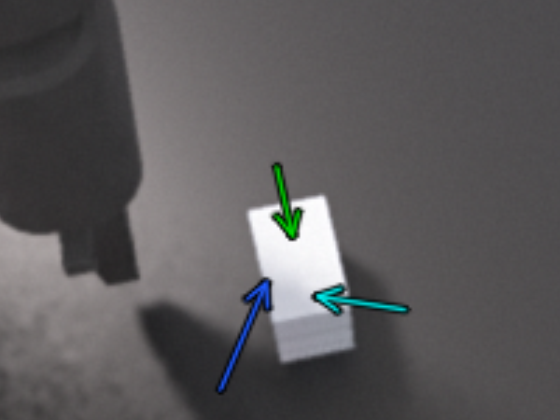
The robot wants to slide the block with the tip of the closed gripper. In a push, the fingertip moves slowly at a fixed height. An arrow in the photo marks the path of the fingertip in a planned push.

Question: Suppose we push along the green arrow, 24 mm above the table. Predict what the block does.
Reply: It slides along with almost no turn.
